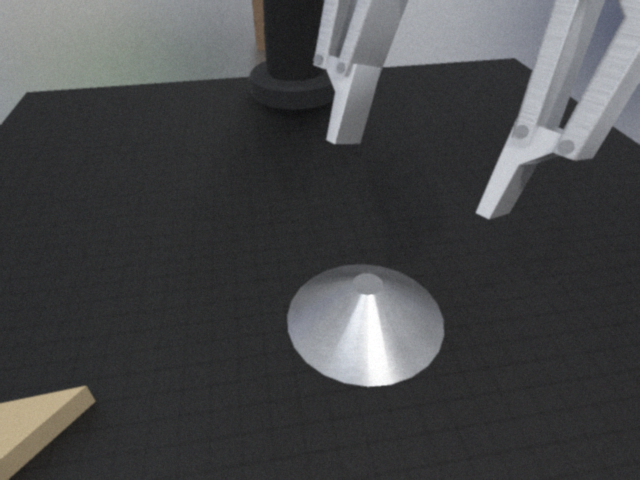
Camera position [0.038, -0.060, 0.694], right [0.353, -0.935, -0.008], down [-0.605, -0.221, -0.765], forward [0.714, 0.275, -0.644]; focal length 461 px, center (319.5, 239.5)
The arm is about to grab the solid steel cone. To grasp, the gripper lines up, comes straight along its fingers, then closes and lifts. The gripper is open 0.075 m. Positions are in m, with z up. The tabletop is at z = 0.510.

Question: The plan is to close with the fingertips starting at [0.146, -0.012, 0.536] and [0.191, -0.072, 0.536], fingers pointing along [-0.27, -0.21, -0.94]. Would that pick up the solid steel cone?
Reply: No.

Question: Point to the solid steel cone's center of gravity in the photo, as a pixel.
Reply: [365, 307]
